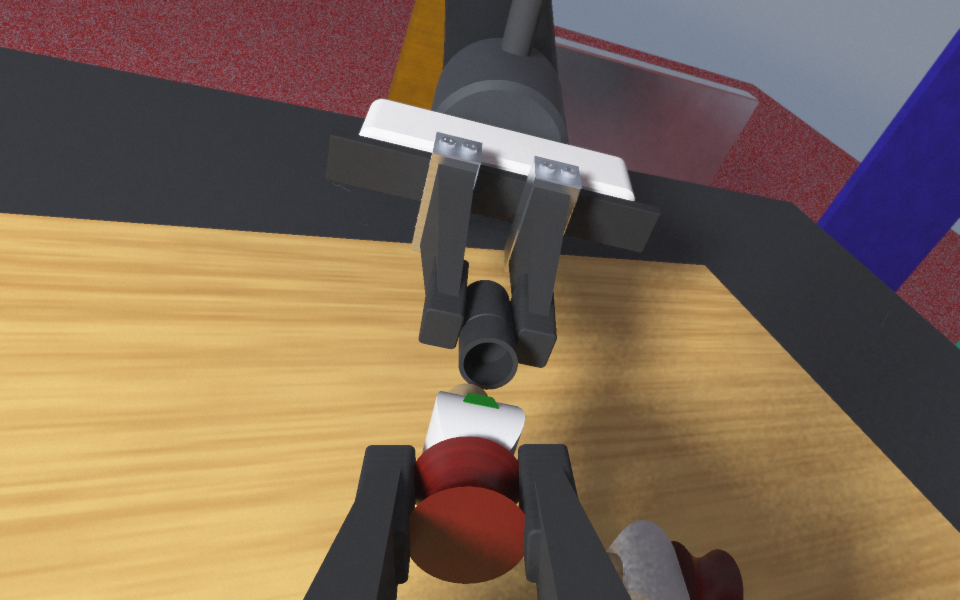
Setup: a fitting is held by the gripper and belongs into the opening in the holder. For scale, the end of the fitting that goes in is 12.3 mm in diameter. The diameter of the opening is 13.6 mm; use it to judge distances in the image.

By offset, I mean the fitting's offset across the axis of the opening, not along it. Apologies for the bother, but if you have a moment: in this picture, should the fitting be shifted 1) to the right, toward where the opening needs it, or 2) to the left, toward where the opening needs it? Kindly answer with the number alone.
1
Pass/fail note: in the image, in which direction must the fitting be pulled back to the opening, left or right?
Right
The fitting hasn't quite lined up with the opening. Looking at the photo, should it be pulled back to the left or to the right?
It should be pulled back to the right.
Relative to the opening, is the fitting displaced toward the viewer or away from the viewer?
Away from the viewer
